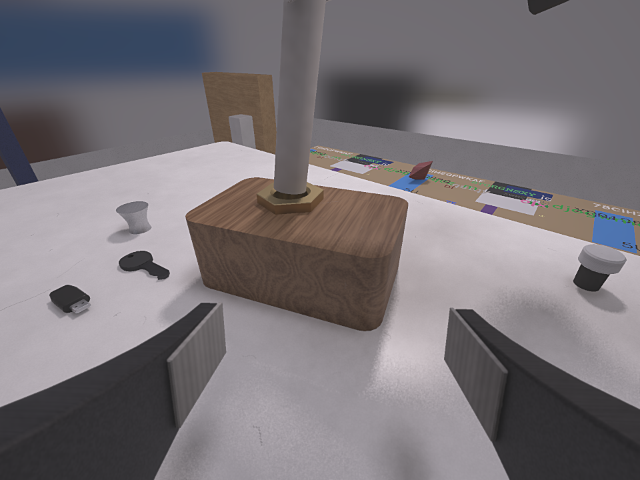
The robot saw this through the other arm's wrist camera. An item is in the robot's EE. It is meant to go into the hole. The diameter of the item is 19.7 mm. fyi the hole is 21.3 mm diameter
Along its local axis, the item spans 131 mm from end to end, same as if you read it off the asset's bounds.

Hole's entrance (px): (290, 191)
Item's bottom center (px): (289, 188)
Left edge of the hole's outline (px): (273, 192)
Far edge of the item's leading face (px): (289, 183)
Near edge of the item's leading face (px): (290, 194)
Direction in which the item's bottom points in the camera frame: [-0.12, 0.88, 0.47]
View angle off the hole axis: 68°
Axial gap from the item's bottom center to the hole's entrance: 1.6 mm
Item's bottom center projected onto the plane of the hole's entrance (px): (290, 191)
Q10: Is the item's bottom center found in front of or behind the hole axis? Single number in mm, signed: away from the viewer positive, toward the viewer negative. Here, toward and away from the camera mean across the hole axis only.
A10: 0.1
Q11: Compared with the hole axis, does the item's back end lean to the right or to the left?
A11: Right
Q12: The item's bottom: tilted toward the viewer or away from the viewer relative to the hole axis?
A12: Toward
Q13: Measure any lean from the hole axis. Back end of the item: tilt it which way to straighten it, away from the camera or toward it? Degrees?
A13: Toward the camera, 4°
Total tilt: 9°
